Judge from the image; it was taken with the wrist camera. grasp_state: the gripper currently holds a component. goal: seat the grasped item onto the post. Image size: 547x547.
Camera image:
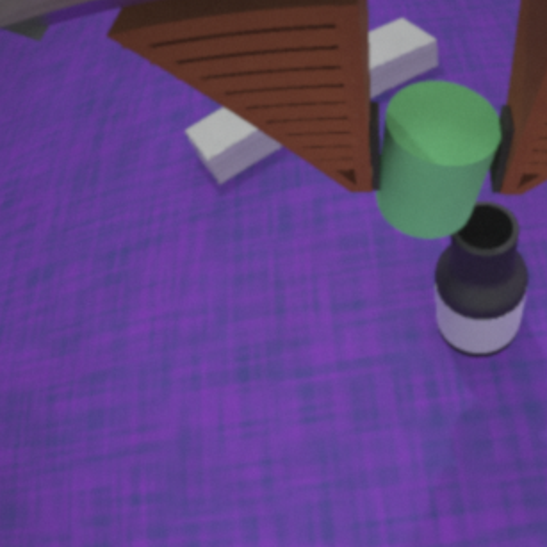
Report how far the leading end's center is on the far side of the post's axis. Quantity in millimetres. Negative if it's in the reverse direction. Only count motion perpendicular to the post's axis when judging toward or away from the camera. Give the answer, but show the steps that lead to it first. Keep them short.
Leading end at (424, 198), post at (484, 226)
Gap along the axis ≈ 13.1 mm
Pushed straight on, it lands at (427, 229)
Its miss has a component of 3.3 px closer to the camera
Scale that way ≈ 2.96 px/mm
Offset = 3.3 / 2.96 = 1.1 mm
Answer: -1.1
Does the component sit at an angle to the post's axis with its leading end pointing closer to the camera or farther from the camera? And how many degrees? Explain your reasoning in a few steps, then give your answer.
Leading end at (424, 198)
20 mm back along its center line: (437, 148)
If it were straight, that would be at (419, 141)
The difference has a component of 6.1 px closer to the camera
At about 3.12 px/mm, that's 6.1 / 3.12 = 2.0 mm
Its rear end leans asin(2.0 / 20) = 6° that way, so its leading end points farther from the camera
Answer: Farther, 6°
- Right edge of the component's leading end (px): (472, 203)
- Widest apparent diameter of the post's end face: 69 px
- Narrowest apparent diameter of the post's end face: 54 px
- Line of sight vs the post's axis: 37°
